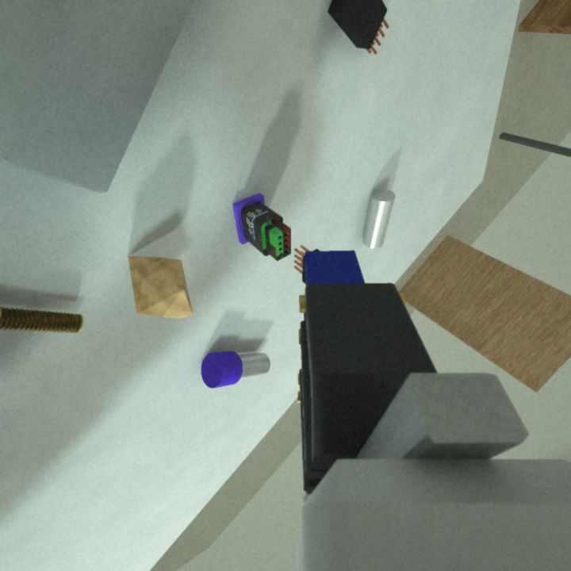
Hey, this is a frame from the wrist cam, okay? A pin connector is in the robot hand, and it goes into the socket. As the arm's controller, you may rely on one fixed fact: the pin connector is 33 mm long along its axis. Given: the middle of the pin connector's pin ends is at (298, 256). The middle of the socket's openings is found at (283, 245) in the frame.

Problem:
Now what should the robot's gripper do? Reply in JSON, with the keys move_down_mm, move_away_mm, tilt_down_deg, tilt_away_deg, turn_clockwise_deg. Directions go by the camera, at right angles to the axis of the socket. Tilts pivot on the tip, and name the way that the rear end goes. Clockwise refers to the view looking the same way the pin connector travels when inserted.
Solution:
{"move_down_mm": -0.1, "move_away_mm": -0.1, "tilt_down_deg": 0, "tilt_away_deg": 0, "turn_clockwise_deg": 0}
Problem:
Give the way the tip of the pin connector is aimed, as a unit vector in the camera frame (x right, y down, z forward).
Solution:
[-0.62, -0.56, 0.55]
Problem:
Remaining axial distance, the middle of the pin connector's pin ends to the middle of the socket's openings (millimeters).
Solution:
10.8 mm
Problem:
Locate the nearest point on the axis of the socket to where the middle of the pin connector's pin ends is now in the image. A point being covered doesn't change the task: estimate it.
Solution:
(298, 256)
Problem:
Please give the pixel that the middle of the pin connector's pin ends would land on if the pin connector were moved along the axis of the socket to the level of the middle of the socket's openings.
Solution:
(283, 245)
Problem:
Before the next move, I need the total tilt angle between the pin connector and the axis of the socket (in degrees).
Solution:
0.0 degrees
